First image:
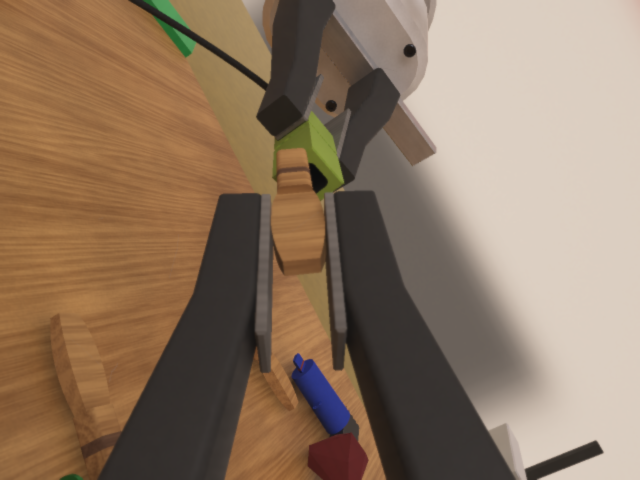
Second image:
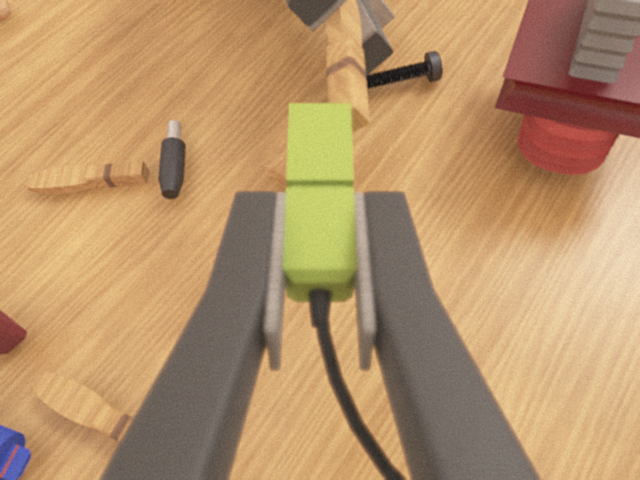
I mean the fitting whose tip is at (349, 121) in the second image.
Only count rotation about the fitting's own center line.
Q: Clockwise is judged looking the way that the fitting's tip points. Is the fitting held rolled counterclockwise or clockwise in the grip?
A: counterclockwise
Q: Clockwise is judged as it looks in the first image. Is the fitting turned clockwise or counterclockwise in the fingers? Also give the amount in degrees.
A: counterclockwise, 4°
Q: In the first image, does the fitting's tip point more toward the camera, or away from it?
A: away
